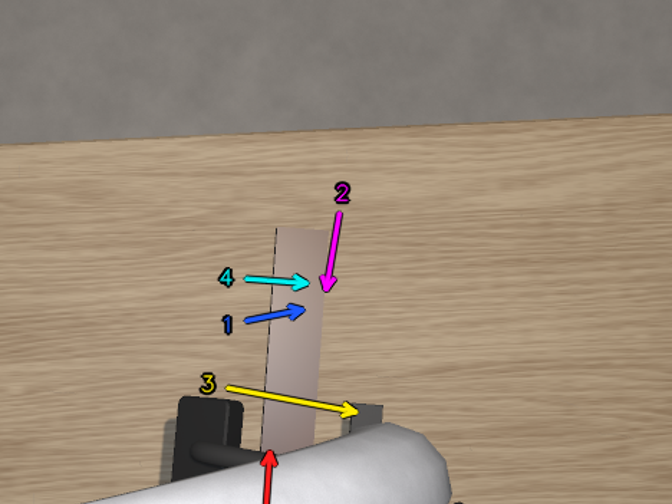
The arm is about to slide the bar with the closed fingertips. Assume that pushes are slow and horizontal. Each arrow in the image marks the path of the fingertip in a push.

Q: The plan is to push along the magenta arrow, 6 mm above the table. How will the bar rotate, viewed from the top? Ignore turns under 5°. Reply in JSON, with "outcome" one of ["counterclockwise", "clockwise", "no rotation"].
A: {"outcome": "no rotation"}
